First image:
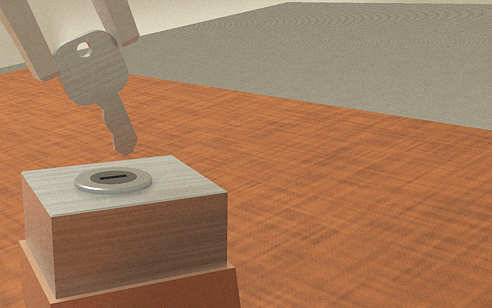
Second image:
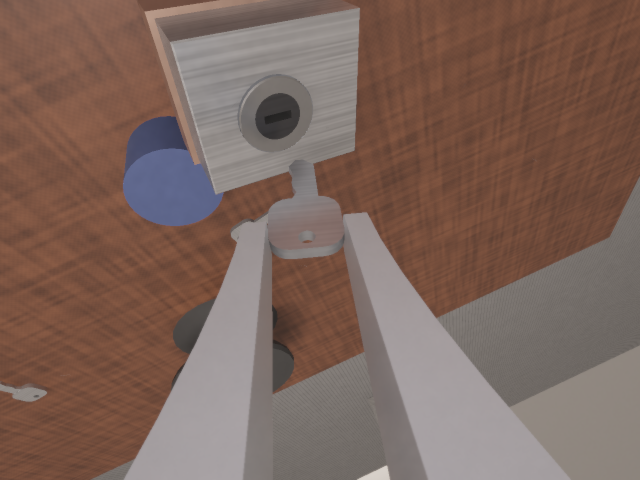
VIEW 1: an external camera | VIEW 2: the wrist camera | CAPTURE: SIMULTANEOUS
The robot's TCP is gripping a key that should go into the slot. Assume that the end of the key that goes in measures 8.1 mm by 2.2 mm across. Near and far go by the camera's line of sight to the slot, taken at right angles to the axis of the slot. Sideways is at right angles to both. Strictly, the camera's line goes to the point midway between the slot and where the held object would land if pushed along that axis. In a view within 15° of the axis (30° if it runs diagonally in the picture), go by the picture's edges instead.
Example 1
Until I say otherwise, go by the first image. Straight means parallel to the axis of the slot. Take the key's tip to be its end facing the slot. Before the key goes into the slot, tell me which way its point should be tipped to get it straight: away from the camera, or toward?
Toward
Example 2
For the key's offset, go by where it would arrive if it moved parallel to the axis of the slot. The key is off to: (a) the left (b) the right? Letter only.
b
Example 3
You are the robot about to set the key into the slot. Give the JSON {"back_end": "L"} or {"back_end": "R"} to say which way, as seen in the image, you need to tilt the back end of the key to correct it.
{"back_end": "R"}
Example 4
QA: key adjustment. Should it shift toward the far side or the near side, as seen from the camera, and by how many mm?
Far side, 9.8 mm
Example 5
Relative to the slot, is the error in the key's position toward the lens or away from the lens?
Toward the lens
